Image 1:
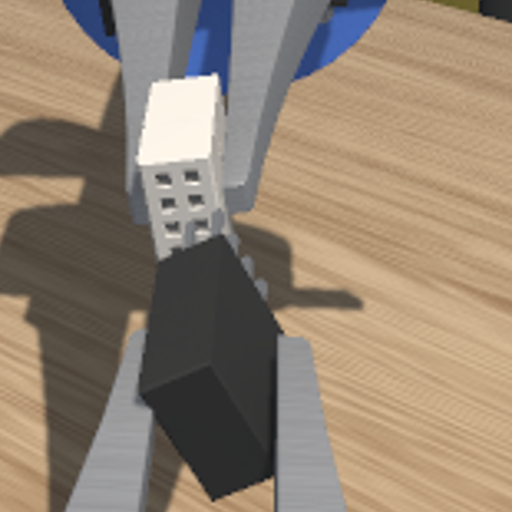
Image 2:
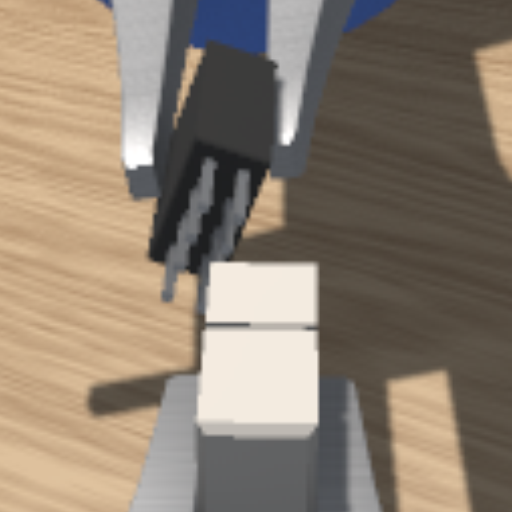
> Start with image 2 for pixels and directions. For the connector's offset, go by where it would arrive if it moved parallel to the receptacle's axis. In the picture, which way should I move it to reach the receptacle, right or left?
right
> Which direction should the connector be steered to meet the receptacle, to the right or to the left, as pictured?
It should be steered to the right.
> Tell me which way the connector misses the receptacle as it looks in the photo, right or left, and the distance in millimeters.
Left, 6 millimeters
